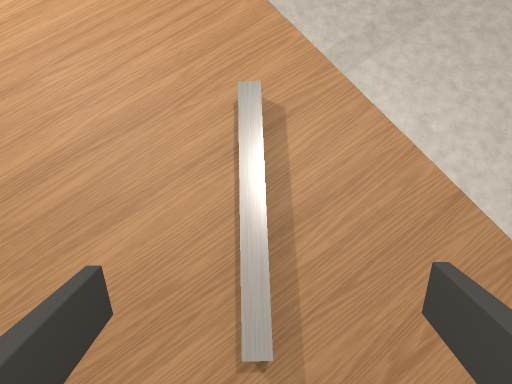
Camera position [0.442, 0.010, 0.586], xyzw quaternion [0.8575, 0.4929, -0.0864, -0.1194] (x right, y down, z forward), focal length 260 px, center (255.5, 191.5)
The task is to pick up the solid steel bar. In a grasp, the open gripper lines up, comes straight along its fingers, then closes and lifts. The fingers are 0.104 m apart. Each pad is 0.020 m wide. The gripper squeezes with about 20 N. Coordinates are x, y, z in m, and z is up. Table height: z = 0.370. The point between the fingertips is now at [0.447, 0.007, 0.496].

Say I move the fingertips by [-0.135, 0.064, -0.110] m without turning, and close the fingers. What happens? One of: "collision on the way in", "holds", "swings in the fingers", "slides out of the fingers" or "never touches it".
swings in the fingers

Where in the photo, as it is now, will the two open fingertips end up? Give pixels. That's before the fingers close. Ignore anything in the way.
[192, 105] and [307, 102]

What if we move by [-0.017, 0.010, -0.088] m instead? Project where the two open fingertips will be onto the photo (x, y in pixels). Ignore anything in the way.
[188, 250] and [343, 248]

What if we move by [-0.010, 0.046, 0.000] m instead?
[217, 197] and [511, 192]

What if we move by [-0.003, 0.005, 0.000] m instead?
[117, 276] and [432, 273]

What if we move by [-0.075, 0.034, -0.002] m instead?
[122, 88] and [367, 81]
